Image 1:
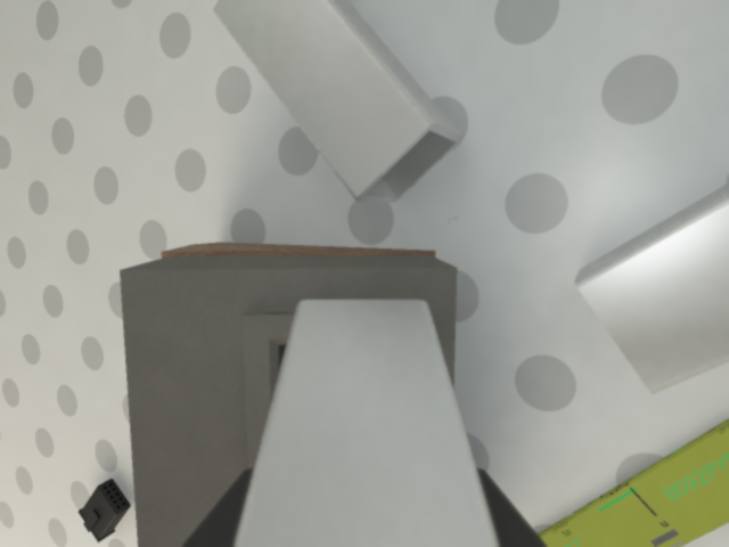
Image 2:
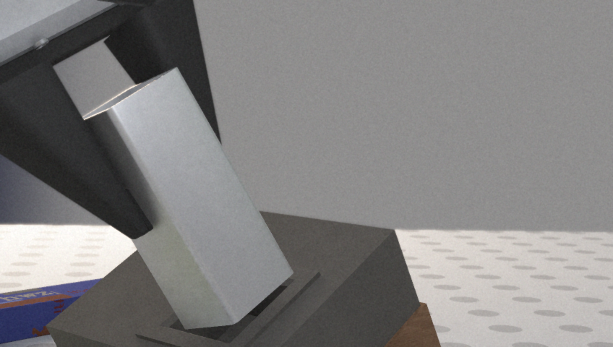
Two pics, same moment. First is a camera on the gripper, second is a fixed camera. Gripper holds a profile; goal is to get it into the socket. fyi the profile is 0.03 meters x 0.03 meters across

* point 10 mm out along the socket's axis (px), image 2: [216, 279]
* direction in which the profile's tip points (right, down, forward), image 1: [-0.01, -0.39, 0.92]
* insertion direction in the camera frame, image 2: [0.32, 0.84, 0.44]
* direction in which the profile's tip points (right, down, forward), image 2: [0.47, 0.86, 0.21]
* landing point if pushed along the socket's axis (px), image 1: [360, 347]
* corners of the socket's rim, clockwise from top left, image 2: [166, 323], [225, 269], [287, 282], [228, 339]

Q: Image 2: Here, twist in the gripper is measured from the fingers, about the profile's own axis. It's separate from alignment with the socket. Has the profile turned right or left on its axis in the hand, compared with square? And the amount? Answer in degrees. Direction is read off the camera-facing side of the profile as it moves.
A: 0°
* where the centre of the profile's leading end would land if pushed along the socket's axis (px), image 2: [247, 319]

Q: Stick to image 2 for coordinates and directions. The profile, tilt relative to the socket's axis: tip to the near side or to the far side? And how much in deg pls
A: near side, 15°

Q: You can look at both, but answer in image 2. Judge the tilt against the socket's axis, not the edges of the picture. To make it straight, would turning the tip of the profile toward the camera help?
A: No
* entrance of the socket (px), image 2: [226, 302]
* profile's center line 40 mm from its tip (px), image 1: [364, 495]
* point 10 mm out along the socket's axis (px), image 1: [340, 421]
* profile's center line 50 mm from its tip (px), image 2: [161, 168]

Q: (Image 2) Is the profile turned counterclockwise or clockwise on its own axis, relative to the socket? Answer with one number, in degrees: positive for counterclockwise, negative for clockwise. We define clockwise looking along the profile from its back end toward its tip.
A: 0
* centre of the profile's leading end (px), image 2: [238, 300]
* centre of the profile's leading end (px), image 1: [362, 356]

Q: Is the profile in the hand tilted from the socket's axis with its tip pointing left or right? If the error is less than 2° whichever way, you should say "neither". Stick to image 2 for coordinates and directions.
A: right
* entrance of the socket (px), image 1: [339, 404]
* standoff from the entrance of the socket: 0.008 m

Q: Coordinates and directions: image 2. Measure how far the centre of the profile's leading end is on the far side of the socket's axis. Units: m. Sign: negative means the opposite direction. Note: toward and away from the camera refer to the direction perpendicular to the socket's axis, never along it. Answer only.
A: -0.015

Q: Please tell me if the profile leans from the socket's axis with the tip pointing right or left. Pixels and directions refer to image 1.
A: right

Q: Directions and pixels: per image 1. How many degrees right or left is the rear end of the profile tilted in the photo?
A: 4° left.

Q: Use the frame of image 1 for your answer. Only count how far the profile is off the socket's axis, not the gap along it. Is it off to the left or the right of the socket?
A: right

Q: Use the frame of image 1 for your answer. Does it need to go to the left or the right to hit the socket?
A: left
